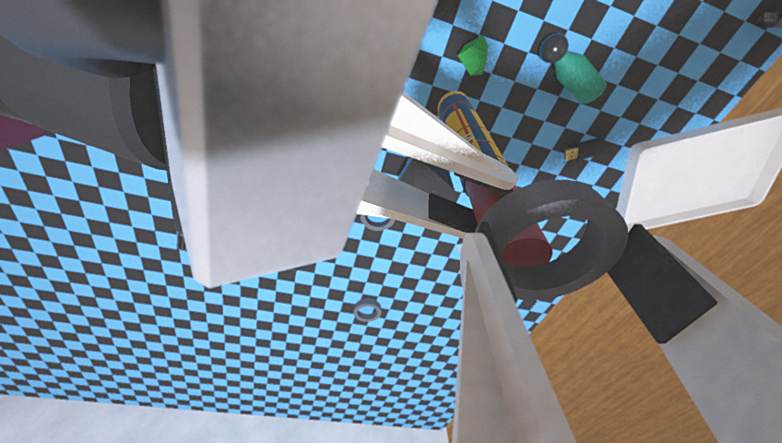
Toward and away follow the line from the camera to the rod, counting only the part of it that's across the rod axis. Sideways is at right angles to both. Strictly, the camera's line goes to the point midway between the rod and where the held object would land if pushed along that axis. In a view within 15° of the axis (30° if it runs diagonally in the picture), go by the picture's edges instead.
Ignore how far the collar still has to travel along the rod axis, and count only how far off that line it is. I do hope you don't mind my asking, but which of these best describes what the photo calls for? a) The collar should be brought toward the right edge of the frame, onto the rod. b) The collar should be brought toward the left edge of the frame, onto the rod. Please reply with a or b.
b
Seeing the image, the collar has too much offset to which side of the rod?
The right
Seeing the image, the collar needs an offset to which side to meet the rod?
The left
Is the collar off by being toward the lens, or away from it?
Toward the lens, 11.9 mm.
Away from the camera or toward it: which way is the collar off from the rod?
toward
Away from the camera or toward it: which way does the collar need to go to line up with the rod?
away
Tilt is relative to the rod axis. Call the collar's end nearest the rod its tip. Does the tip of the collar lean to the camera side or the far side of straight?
It leans to the far side, by 2°.
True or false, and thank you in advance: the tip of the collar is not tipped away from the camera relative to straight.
False
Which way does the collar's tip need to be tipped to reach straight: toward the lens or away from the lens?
Toward the lens, by 2°.
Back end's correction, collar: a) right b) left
b
